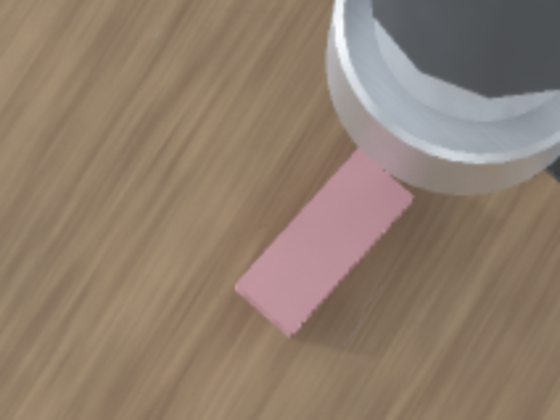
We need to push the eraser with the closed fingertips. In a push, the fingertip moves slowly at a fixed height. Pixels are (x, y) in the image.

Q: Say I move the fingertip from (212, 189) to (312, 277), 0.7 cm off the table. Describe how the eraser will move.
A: It slides, and turns counterclockwise by about 40° (seen from above).
